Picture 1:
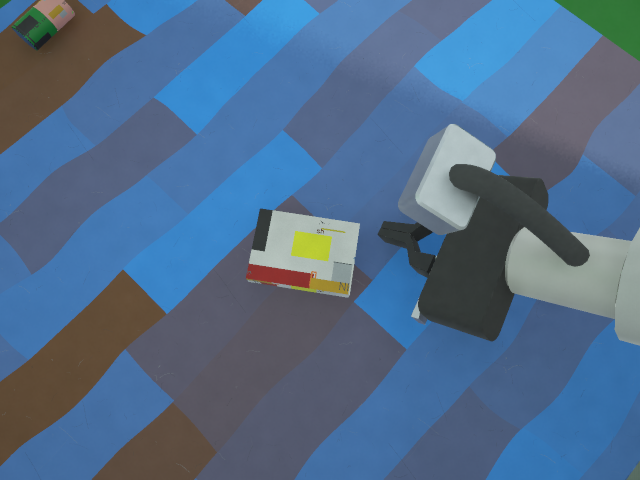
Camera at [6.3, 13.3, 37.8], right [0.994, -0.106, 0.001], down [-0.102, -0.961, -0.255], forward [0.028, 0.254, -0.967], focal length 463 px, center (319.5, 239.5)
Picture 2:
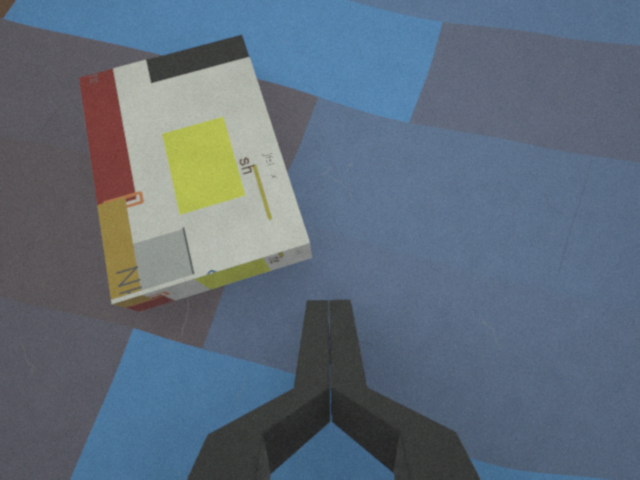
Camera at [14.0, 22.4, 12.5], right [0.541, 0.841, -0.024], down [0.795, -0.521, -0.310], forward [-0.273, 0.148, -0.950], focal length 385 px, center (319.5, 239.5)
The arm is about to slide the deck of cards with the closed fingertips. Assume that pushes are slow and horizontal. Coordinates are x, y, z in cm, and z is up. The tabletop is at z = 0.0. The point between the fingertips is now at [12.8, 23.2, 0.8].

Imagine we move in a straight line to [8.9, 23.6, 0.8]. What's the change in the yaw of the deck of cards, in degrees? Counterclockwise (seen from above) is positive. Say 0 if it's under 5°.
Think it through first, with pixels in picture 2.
The push goes from [328, 317] to [275, 208].
In picture 2, it goes mostly up.
The center of mass is at [193, 165].
The push's line passes right of the center of mass.
Pushing up, right of the center of mass, turns it counterclockwise.
Answer: 10

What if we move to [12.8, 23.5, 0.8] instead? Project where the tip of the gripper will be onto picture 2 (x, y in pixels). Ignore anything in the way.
[339, 310]

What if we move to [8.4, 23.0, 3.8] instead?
[229, 160]

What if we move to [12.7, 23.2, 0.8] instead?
[327, 314]

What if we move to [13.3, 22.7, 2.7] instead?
[322, 333]
